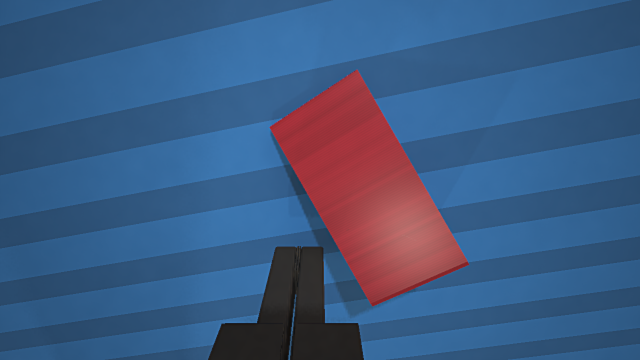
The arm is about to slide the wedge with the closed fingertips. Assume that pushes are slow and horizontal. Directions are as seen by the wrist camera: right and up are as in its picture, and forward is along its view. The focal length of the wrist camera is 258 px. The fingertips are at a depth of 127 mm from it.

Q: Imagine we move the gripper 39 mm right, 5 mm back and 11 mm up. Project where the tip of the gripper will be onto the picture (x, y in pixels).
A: (381, 236)

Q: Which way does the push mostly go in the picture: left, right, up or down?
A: right

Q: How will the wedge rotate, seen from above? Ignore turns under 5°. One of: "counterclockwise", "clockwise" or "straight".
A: counterclockwise

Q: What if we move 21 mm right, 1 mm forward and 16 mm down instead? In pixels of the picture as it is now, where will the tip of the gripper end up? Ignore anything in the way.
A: (342, 288)
